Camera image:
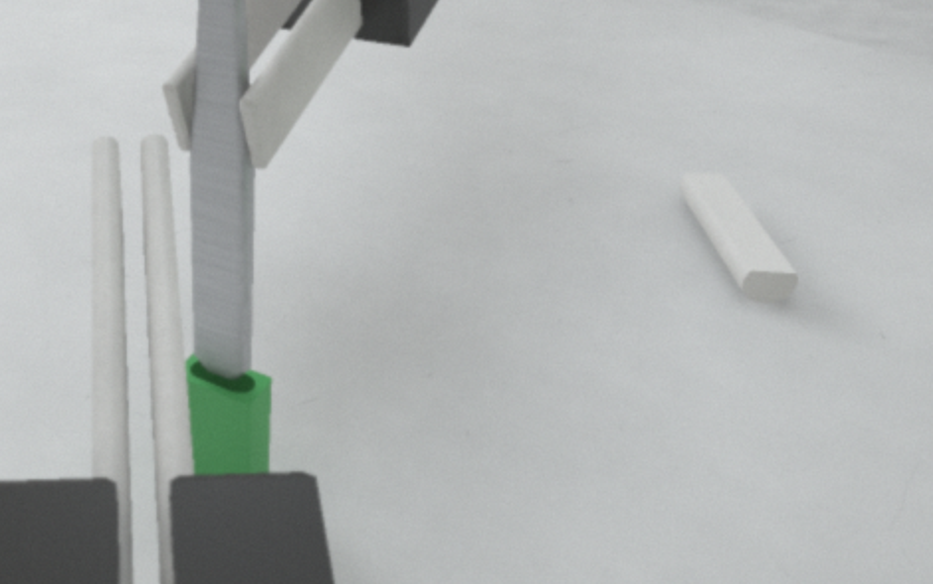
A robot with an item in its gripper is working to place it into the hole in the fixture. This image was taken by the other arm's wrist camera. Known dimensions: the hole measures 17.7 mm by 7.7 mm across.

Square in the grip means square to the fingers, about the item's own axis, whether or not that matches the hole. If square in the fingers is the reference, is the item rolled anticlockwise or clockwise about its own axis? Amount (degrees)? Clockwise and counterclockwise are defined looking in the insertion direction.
0.0°
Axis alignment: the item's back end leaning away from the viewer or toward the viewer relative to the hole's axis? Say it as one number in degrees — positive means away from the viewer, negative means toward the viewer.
0.0
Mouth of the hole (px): (222, 376)
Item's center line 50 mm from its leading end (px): (221, 195)
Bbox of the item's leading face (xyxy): [205, 362, 239, 379]
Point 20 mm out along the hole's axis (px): (222, 311)
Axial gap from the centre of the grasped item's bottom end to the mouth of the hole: 1.6 mm
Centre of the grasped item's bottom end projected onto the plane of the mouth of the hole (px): (222, 376)
